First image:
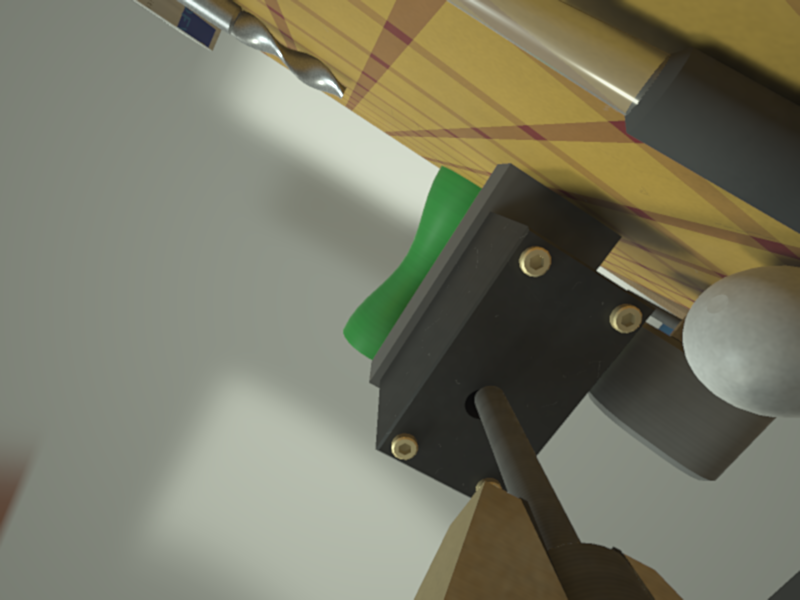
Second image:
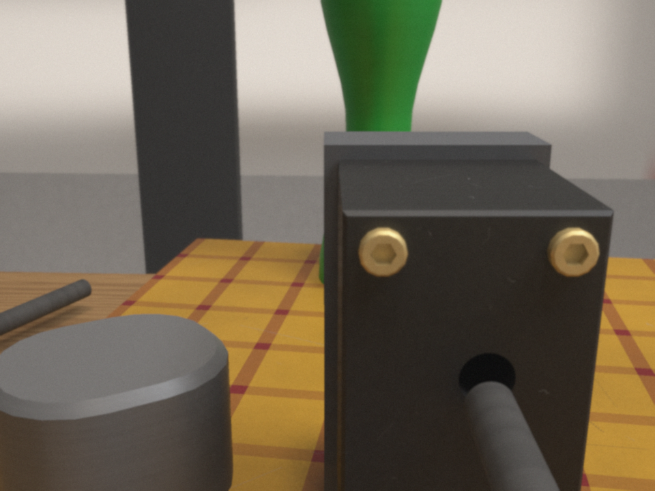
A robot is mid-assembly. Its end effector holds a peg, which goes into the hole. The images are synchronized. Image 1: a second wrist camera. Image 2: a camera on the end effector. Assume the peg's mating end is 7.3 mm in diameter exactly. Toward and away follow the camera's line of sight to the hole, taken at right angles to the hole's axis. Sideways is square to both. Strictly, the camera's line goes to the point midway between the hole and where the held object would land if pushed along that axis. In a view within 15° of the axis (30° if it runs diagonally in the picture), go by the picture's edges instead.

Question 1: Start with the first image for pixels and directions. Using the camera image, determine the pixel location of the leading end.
[489, 399]
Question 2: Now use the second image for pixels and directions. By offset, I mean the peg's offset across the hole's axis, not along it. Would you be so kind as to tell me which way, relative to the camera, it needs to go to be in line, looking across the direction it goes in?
Toward the camera
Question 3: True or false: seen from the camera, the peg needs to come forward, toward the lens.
True
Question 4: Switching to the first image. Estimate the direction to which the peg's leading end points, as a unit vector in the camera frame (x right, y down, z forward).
[-0.01, -0.28, 0.96]
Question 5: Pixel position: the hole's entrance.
[481, 404]
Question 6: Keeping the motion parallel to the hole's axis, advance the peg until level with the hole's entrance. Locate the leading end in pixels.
[488, 395]
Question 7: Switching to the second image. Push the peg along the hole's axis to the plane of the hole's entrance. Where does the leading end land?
[486, 397]
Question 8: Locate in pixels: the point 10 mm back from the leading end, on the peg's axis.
[505, 443]
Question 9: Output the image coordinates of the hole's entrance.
[487, 379]
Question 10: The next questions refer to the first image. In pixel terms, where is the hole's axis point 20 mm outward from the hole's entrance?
[500, 455]
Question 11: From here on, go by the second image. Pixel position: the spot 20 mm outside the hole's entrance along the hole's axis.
[522, 458]
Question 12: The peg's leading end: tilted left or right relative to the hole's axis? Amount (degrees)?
0.3 degrees right
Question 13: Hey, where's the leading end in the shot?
[489, 404]
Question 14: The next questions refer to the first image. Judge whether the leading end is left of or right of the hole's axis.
right
